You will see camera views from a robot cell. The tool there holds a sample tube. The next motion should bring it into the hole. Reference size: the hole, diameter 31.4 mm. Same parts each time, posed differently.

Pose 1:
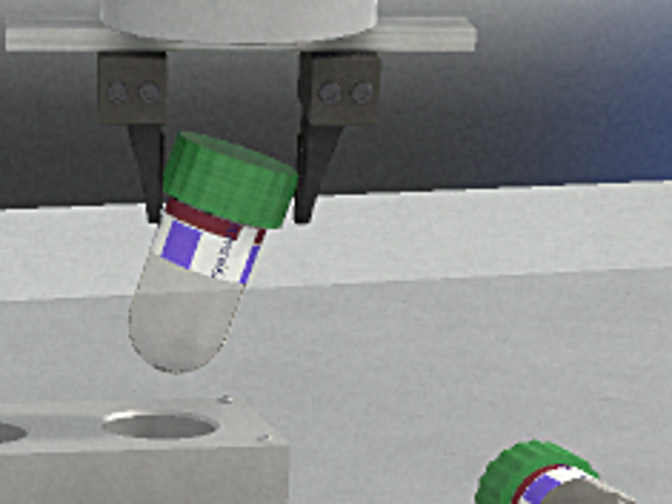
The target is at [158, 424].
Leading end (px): [161, 369]
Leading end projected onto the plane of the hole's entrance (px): [159, 426]

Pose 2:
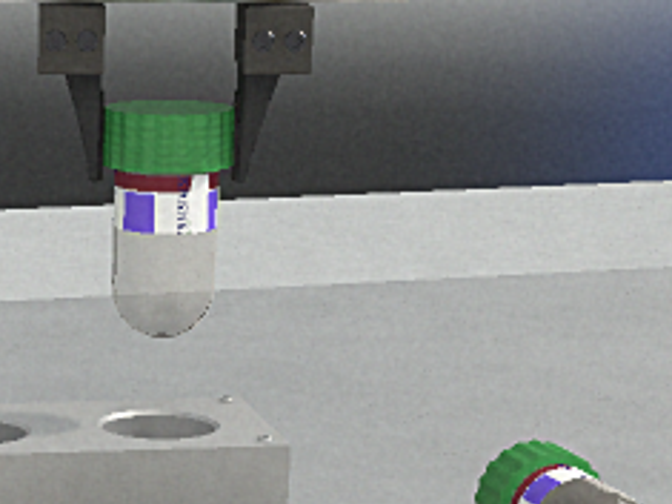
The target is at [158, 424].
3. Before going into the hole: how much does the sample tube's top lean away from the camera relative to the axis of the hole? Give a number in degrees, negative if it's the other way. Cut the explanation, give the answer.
0
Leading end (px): [161, 336]
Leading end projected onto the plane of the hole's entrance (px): [158, 424]

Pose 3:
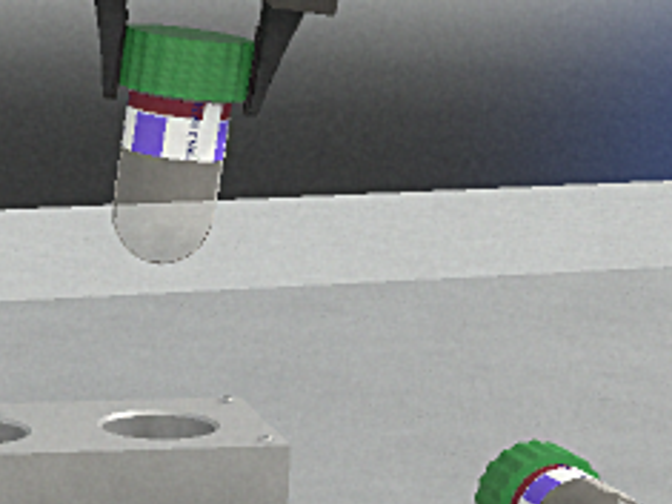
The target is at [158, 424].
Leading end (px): [155, 262]
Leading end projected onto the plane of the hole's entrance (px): [150, 416]

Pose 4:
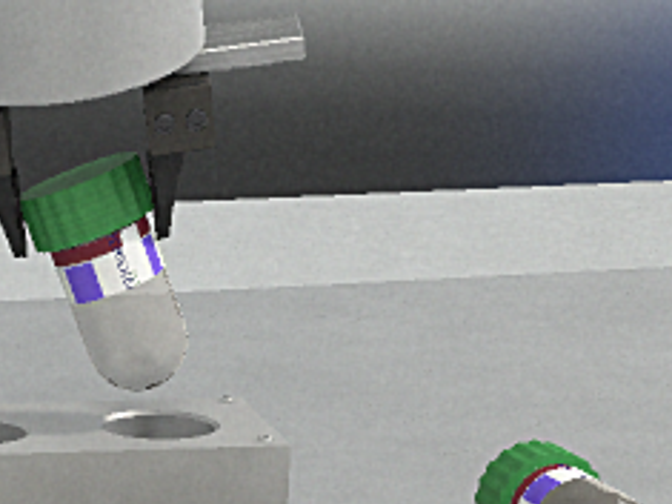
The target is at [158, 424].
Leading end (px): [153, 385]
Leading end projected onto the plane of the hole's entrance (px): [152, 423]

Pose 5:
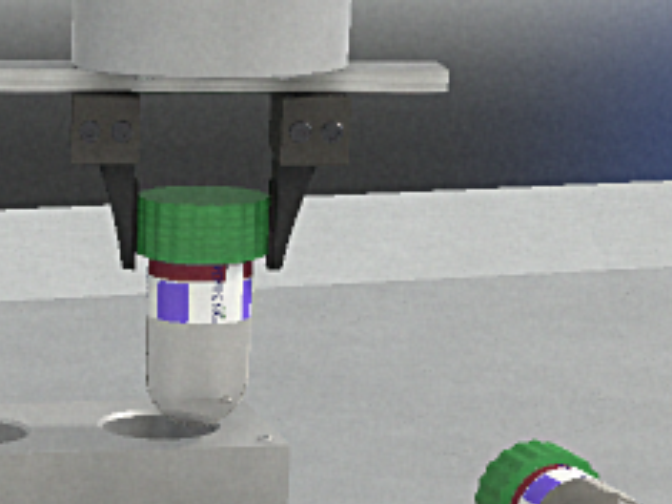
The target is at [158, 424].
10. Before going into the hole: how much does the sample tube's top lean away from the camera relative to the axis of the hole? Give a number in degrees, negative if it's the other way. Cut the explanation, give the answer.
0
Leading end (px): [194, 424]
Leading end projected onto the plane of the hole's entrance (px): [194, 437]

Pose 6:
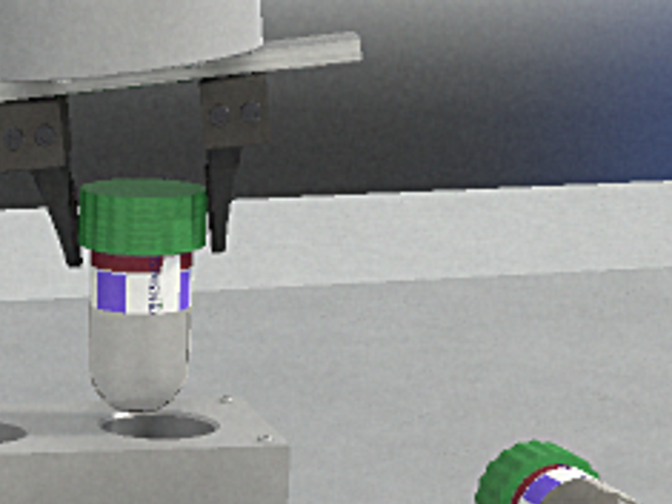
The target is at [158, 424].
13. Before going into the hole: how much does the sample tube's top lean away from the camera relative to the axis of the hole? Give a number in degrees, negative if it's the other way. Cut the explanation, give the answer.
0
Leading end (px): [136, 411]
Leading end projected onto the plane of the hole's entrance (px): [136, 423]

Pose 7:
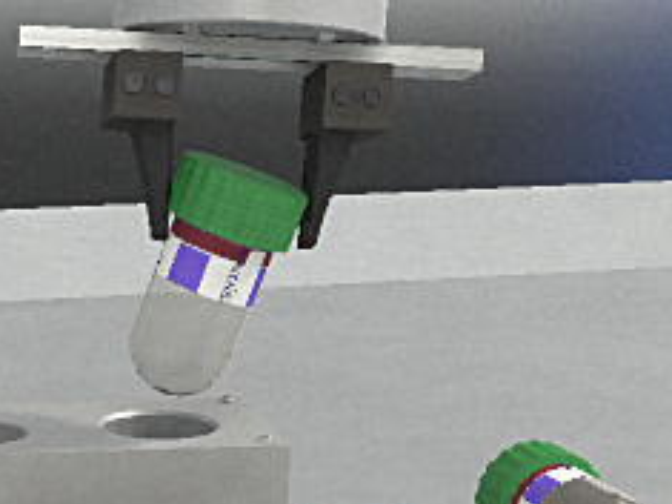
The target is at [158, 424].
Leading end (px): [162, 391]
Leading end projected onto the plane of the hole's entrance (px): [161, 436]

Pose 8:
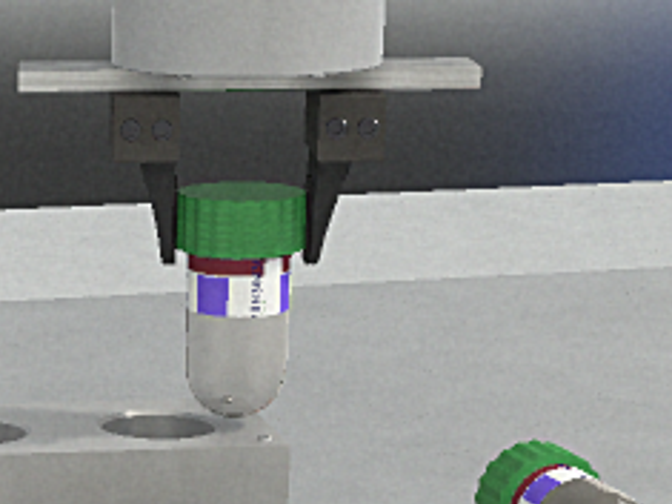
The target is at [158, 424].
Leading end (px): [233, 415]
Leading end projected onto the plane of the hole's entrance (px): [233, 424]
